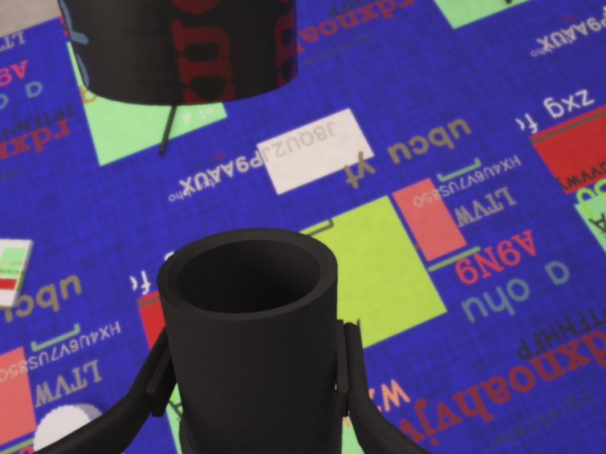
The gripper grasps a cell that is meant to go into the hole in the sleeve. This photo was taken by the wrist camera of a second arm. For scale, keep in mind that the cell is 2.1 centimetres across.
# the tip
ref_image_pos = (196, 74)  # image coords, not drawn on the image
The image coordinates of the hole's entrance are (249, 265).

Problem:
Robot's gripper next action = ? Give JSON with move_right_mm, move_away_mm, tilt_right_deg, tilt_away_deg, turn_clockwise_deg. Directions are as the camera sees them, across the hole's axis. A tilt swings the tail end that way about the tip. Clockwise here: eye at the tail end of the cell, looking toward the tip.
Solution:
{"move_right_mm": 4.1, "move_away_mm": 8.1, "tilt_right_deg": 2, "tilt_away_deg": 9, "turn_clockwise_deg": 0}
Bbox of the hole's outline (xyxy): [175, 234, 320, 307]
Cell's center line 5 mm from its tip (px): (187, 21)
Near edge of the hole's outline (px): (256, 306)
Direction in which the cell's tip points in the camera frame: [-0.01, 0.81, 0.58]
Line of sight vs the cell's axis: 76 degrees
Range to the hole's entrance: 6.5 cm
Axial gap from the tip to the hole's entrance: 28.0 mm
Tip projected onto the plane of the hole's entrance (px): (223, 299)
